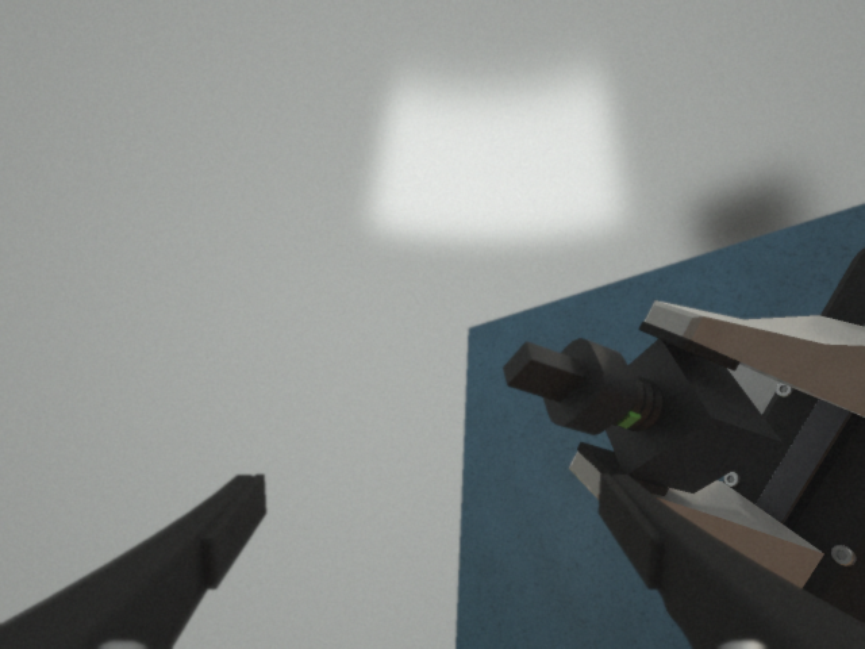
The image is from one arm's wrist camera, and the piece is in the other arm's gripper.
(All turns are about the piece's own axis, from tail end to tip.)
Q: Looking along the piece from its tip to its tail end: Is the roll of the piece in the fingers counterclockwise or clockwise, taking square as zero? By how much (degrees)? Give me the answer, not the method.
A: clockwise, 27 degrees
